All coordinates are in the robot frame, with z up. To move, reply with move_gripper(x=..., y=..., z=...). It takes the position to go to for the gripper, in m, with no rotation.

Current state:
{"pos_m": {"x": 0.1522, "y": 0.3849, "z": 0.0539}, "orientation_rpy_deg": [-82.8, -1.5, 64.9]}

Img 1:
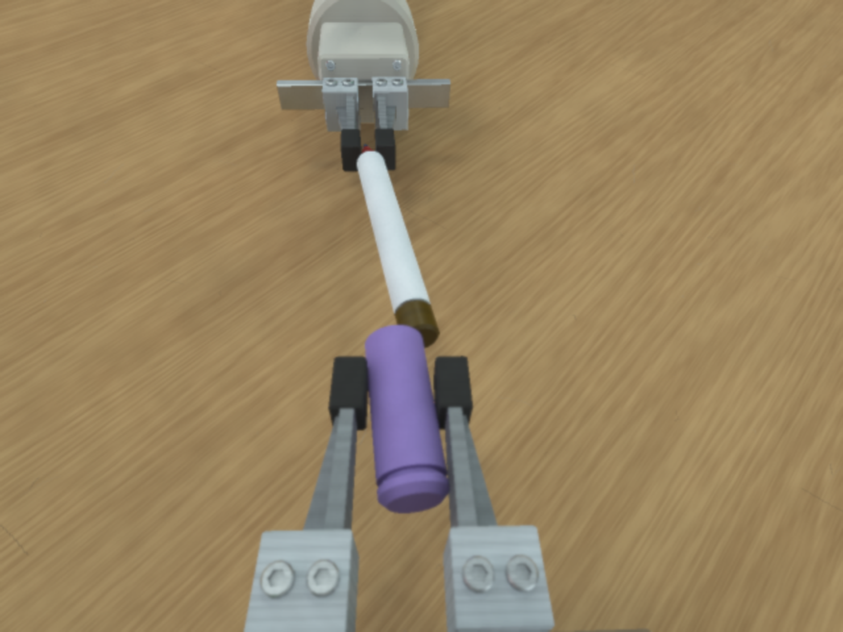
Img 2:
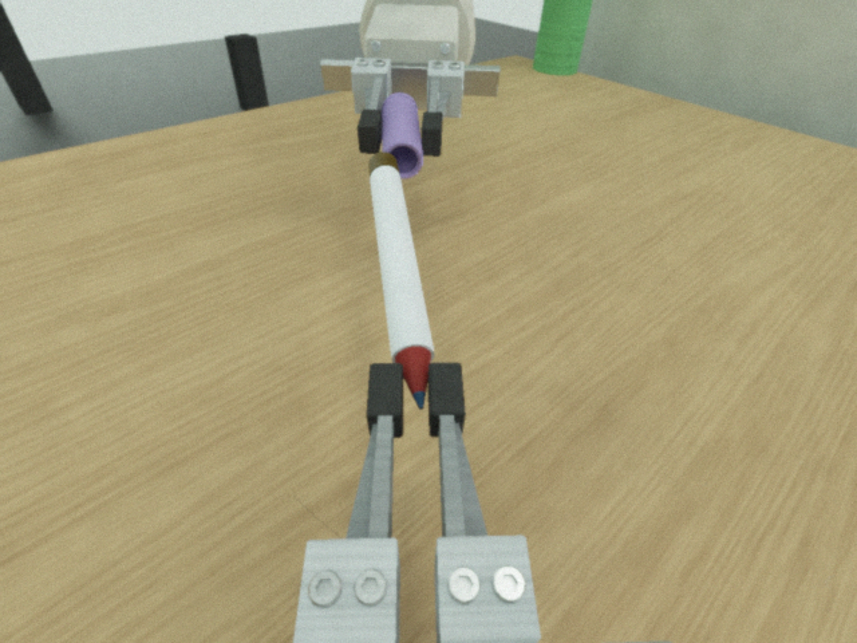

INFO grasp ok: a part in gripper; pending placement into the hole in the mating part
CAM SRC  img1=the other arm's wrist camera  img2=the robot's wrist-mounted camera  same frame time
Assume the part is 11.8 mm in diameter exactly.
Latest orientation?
[-82.8, -1.5, 64.9]
